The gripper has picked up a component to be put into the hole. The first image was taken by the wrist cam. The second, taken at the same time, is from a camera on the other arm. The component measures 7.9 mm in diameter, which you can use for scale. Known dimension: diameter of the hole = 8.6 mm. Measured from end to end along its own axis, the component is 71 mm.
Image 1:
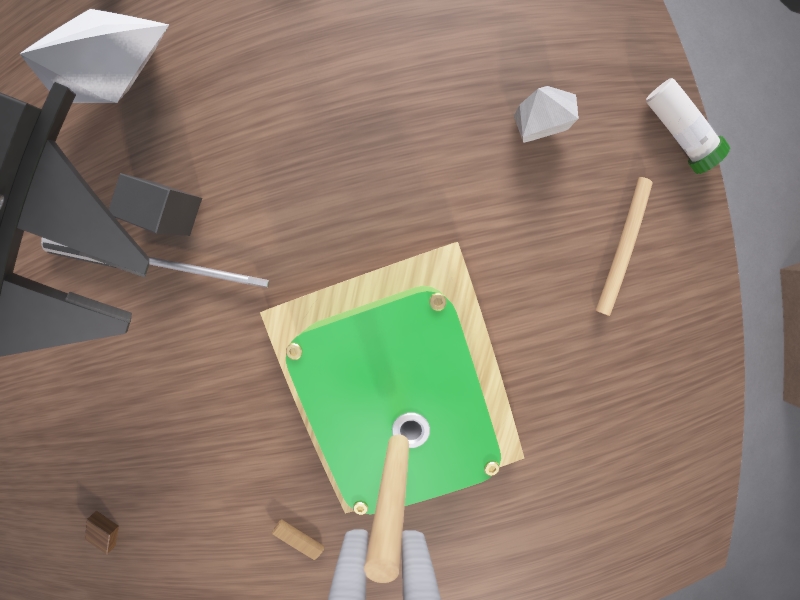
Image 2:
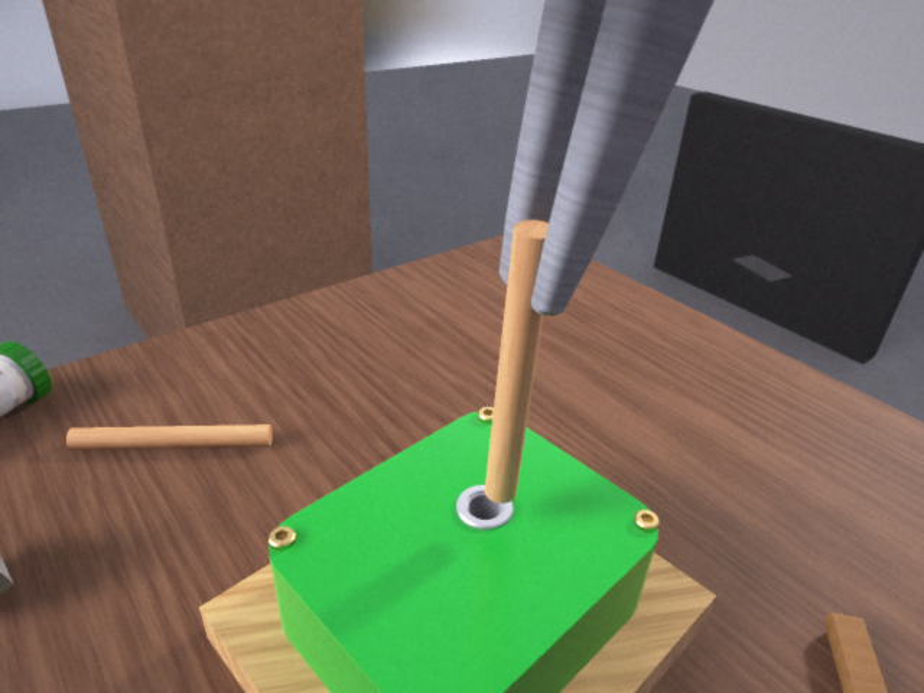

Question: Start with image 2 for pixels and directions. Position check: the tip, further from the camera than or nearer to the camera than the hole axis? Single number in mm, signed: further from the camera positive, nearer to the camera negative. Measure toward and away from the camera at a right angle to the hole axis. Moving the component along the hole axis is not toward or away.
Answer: -3.3
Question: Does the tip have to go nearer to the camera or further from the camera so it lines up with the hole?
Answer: Further
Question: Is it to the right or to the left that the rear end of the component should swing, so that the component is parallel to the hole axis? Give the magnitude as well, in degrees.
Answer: Left, 1.2 degrees
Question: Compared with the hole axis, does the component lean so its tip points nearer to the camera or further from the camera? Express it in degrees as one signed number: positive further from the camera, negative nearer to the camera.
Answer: +2.4
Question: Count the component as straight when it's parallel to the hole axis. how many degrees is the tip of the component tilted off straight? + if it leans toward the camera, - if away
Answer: -2.4°
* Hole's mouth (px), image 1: (411, 431)
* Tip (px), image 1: (398, 444)
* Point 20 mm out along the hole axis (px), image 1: (412, 453)
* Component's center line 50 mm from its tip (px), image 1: (388, 519)
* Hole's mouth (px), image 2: (484, 504)
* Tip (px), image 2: (500, 491)
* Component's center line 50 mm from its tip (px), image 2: (522, 324)
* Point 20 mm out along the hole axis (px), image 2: (489, 446)
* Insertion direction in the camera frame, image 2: [-0.04, 0.84, 0.55]
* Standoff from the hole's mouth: 8.8 mm
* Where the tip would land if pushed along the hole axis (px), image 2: (498, 515)
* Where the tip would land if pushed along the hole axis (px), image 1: (398, 434)
